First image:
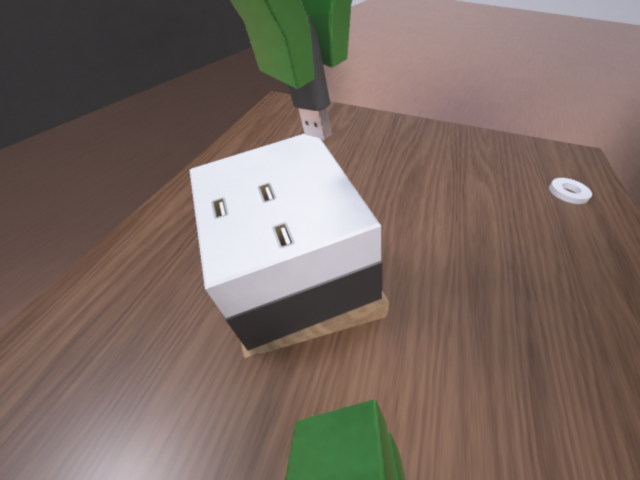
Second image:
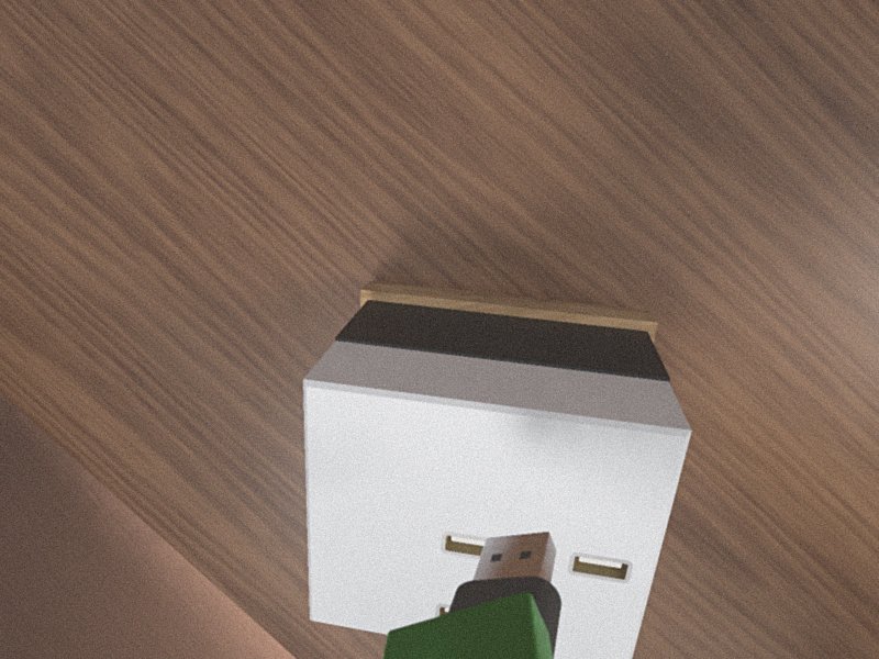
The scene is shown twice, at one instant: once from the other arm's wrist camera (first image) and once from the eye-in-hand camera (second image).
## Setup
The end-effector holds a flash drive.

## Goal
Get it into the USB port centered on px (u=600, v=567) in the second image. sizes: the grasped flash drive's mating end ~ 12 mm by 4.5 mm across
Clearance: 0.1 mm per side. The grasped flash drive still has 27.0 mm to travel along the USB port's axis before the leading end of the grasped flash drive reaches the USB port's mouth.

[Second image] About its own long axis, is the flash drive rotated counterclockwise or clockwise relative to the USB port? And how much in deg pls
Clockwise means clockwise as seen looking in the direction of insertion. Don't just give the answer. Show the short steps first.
Across its tip, its midline runs from [490, 546] to [553, 540]
Matched to the USB port, that would run from [488, 534] to [554, 552]
So it's rolled about 26° counterclockwise
=> 26° counterclockwise
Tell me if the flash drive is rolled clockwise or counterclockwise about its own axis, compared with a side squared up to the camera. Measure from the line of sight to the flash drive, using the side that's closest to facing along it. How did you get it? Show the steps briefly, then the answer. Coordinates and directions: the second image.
Across its tip, its midline runs from [490, 546] to [553, 540]
Square to the camera, that would run from [488, 532] to [554, 554]
So it's rolled about 30° counterclockwise
=> counterclockwise
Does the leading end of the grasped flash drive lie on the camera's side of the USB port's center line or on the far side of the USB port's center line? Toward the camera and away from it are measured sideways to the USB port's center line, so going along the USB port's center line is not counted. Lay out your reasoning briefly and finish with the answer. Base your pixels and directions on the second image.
The second image: tip at [521, 543], USB port at [600, 567]
The first image: tip at [318, 135], USB port at [283, 235]
Let g be the gap along the axis, d the offset away from the second image's camera, and s the offset to the right in the second image
s ≈ -15.4 mm
In the second image it looks -4.5 mm out along the axis: 0.68 g + 0.73 d + 0.05 s = -4.5
In the first image it looks 26.1 mm across the axis (right is positive): -0.97 d + 0.23 s = 26.1
Solving: g = 27.3 mm, d = -30.6 mm
=> camera's side
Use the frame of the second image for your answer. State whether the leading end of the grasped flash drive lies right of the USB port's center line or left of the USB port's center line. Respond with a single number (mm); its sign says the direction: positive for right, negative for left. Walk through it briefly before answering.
Tip at [521, 543], USB port at [600, 567]
Gap along the axis ≈ 27.0 mm
Pushed straight in, it lands at [524, 458]
Its miss has a component of 68.8 px left
Scale that way ≈ 4.47 px/mm
Offset = 68.8 / 4.47 = 15.4 mm
=> -15.4
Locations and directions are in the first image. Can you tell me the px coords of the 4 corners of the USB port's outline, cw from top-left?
[274, 227], [284, 223], [292, 243], [281, 247]
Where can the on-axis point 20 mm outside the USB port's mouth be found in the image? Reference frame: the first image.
[271, 199]
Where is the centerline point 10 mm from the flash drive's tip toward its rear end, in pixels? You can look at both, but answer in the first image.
[312, 110]
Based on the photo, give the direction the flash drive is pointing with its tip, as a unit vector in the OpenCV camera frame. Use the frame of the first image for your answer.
[0.21, 0.74, 0.64]
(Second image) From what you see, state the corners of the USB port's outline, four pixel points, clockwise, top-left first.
[575, 555], [628, 564], [624, 579], [571, 571]
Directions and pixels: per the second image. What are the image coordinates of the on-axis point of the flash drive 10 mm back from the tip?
[510, 586]
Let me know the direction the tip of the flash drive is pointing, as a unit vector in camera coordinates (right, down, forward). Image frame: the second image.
[0.30, -0.37, 0.88]
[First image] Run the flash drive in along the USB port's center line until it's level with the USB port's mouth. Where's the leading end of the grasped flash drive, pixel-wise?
[326, 186]
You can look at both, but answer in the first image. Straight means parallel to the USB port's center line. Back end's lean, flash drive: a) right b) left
b
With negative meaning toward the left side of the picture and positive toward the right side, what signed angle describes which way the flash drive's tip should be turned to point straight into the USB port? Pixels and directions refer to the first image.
-3°
